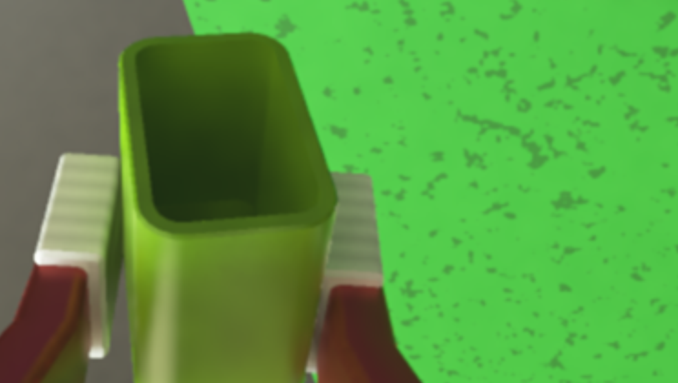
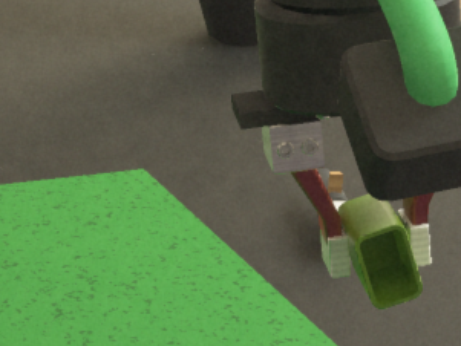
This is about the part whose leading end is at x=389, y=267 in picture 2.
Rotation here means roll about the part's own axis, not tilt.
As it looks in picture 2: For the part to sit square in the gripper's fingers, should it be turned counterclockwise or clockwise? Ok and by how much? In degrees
11° clockwise

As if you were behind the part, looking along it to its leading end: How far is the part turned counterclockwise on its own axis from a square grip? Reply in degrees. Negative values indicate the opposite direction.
-11
